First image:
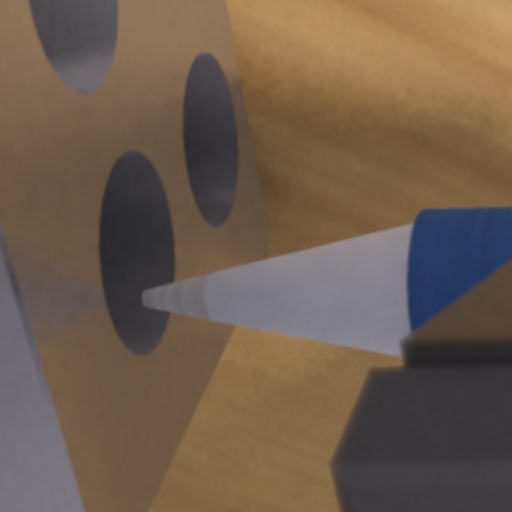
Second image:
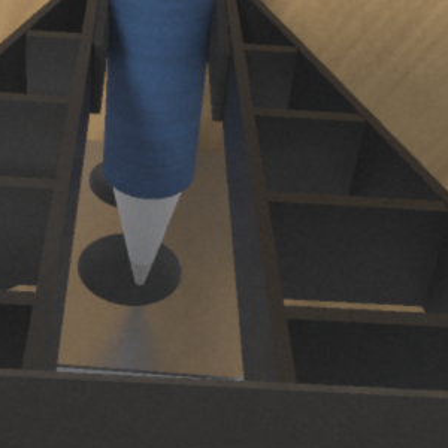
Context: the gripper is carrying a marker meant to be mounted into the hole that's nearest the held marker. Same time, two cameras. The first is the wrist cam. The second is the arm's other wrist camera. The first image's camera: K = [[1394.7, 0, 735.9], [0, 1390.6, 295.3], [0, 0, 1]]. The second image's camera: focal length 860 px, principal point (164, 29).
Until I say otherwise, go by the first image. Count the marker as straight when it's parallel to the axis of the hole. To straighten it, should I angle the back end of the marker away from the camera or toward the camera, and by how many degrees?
Away from the camera, 5 degrees

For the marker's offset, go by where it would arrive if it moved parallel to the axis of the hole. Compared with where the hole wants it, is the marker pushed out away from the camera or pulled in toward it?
Pulled in

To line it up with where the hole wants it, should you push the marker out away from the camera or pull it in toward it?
Push out

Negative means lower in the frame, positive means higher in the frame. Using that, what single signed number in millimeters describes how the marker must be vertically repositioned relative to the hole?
+4.5 mm

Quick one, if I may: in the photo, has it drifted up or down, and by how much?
Down, 4.5 mm
